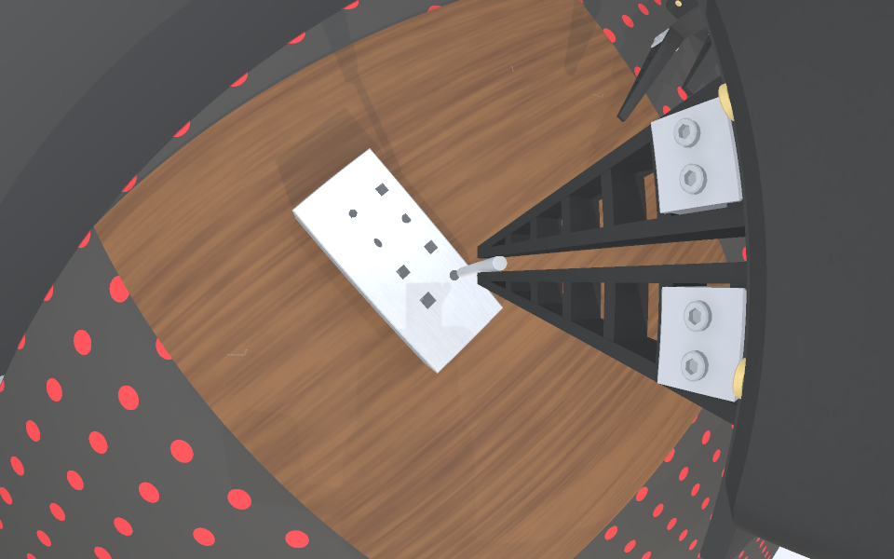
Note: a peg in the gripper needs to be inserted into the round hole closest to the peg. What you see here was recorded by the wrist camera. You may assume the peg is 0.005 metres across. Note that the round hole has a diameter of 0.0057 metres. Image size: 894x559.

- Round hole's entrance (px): (454, 275)
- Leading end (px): (461, 272)
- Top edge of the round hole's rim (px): (454, 269)
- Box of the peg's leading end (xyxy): [456, 267, 466, 277]
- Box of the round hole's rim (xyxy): [449, 269, 459, 280]
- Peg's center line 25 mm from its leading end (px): (474, 269)
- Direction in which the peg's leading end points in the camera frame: [-0.17, 0.04, 0.99]
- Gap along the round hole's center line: 20.4 mm
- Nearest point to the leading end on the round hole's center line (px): (468, 274)
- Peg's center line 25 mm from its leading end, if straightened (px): (482, 271)
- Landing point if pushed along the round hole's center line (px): (448, 273)

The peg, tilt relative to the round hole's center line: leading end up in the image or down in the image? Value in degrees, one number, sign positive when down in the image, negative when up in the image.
2

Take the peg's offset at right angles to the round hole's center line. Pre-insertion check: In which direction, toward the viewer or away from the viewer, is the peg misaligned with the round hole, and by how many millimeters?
Toward the viewer, 3.3 mm

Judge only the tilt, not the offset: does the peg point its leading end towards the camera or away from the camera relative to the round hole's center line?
Away

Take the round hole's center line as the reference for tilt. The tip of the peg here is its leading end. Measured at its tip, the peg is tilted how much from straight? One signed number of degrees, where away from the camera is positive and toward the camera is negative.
+8°
